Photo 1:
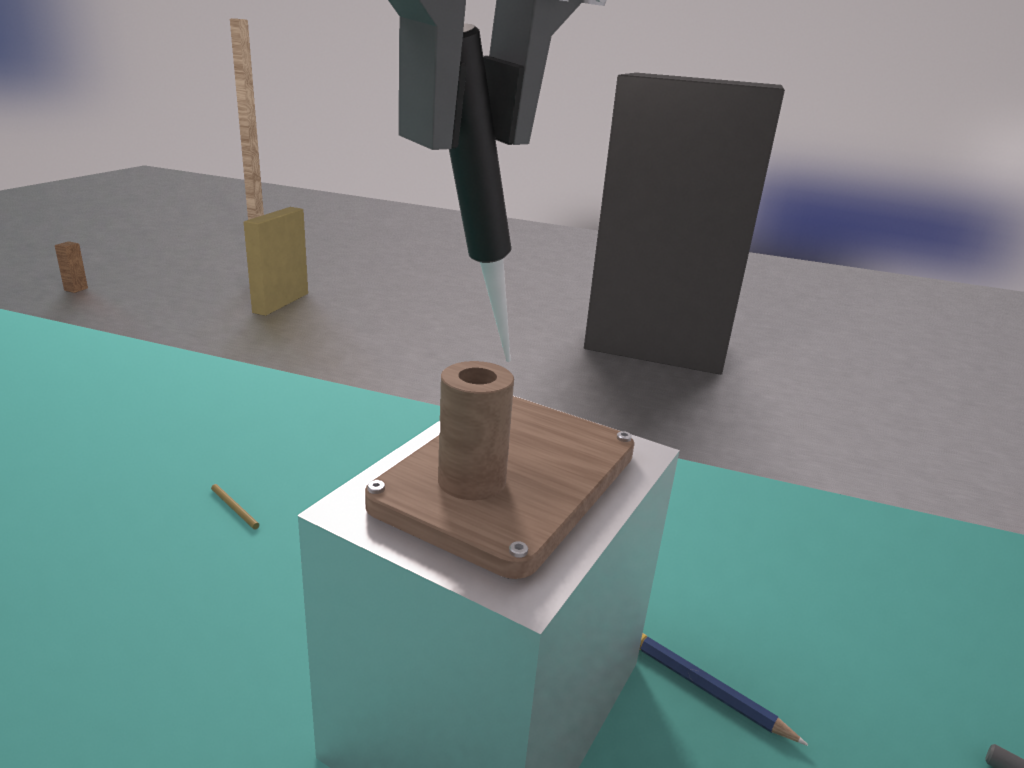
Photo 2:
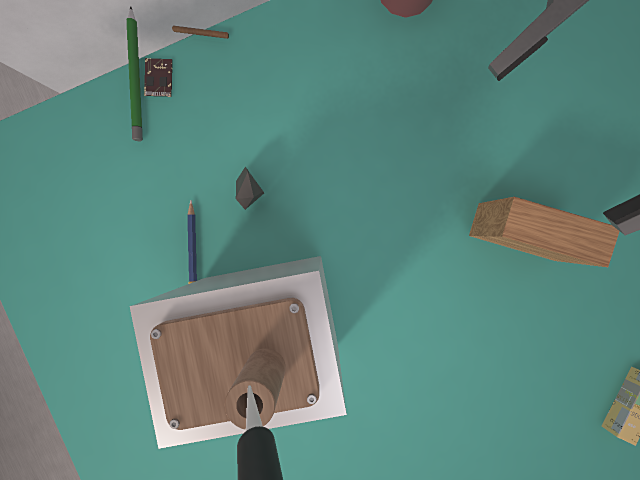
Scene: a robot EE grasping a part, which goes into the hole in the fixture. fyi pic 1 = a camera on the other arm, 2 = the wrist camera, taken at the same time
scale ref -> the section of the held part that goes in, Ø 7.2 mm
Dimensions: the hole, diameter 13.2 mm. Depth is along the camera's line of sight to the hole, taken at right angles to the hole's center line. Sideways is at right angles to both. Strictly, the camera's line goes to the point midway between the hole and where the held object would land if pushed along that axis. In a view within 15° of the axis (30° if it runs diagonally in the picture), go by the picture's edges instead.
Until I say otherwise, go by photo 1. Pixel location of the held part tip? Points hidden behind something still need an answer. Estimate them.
[508, 360]
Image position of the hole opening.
[477, 375]
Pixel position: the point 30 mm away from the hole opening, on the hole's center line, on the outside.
[482, 291]
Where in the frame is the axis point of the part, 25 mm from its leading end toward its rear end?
[497, 293]
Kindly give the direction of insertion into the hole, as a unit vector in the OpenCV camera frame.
[-0.07, 0.90, 0.43]
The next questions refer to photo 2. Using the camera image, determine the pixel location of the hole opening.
[249, 405]
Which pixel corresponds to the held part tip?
[249, 386]
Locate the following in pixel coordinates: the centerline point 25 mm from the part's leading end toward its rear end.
[253, 419]
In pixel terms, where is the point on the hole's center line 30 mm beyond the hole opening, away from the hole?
[231, 448]
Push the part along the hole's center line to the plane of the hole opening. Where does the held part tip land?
[255, 374]
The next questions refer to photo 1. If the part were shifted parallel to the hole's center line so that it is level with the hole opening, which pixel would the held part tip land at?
[505, 393]
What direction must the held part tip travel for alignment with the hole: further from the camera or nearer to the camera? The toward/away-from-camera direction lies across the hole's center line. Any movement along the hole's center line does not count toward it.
Further
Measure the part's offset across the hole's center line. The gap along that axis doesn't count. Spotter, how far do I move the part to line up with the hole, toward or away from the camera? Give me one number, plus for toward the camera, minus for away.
-12 mm
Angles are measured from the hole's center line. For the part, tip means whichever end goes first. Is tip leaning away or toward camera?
away
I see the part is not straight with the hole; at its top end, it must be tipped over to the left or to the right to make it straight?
It must be tipped to the right.
